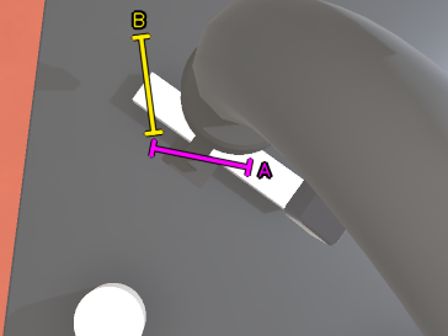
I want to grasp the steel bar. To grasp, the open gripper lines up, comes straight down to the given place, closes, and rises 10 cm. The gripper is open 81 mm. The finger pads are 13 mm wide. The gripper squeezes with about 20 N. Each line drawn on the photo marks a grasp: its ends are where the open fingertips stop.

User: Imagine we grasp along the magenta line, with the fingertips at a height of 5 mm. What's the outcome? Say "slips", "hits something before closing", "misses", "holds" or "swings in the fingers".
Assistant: hits something before closing
